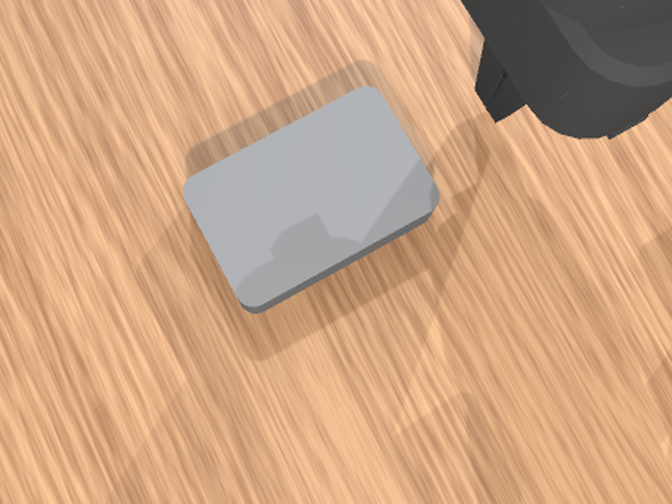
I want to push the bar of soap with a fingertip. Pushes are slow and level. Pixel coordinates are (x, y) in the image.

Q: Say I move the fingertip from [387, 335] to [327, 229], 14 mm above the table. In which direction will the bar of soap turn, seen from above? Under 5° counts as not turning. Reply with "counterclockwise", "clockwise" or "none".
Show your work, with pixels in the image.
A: In the image, it goes mostly up.
The center of mass is at [310, 200].
The push's line passes through the center of mass.
Pushing up, through the center of mass, slides it with almost no turn.
Answer: none
